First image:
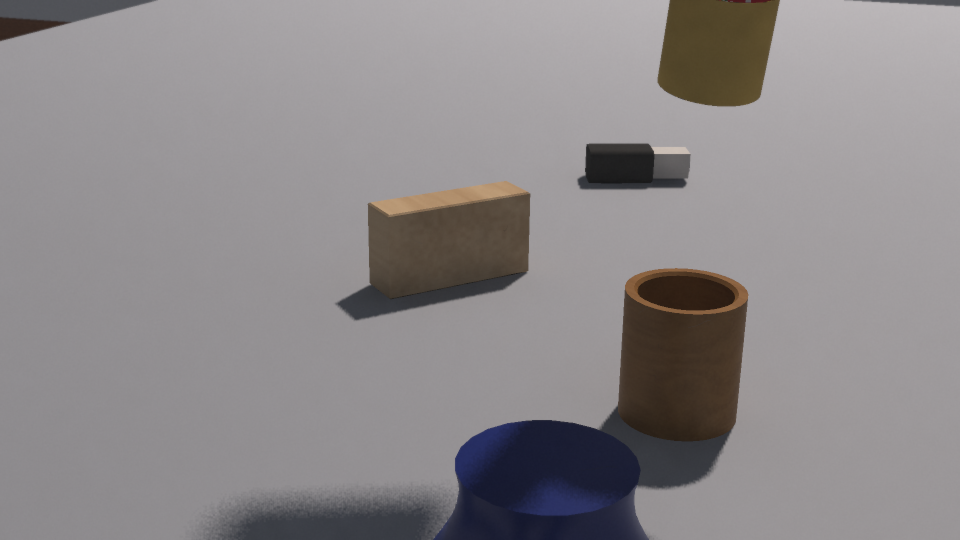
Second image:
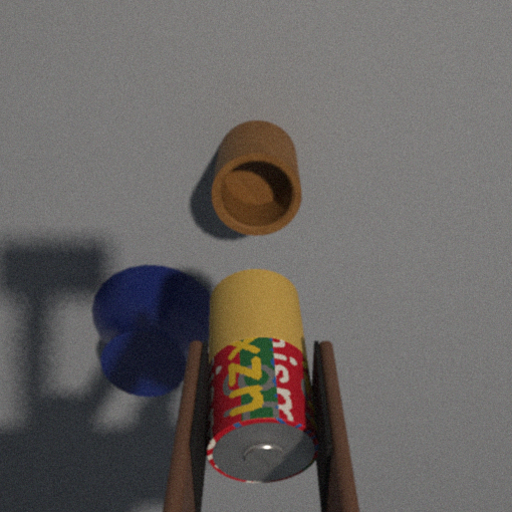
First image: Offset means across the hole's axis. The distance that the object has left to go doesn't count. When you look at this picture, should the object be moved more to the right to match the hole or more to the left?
left
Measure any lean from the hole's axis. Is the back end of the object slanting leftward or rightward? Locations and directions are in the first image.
It slants rightward.
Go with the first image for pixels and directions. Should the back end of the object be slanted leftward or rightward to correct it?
It should be slanted leftward.
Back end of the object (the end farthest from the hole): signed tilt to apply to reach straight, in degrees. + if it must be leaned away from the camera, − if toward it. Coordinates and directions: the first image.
8°
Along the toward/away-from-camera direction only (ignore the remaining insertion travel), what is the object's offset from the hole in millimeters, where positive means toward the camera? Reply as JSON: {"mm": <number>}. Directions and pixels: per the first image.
{"mm": 7}
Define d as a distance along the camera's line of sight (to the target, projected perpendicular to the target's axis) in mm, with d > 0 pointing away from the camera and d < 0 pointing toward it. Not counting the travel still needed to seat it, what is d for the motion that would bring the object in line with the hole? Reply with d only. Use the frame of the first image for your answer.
7
